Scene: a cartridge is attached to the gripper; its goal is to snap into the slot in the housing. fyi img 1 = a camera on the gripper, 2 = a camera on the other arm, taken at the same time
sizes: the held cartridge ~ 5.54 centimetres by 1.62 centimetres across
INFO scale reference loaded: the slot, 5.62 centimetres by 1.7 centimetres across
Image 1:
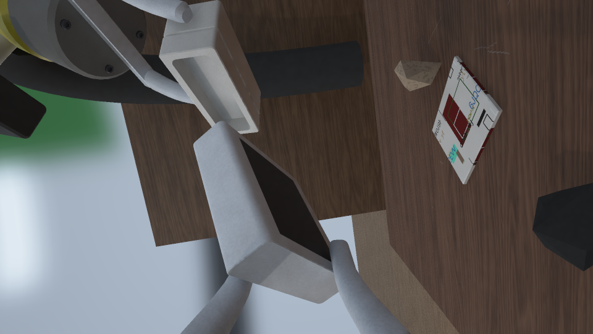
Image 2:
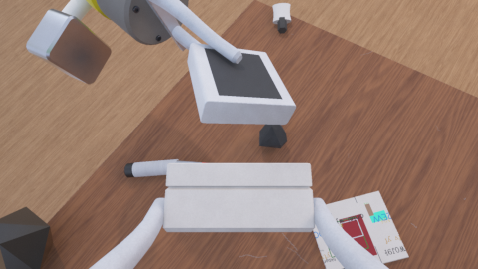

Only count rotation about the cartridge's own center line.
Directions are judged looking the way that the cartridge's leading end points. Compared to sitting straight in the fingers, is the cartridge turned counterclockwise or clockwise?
counterclockwise

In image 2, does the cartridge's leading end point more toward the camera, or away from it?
toward

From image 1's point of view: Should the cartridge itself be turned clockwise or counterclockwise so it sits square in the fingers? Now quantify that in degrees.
34.0° clockwise

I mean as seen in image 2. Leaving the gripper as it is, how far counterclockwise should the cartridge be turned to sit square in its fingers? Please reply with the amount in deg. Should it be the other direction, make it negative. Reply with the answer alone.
34.0
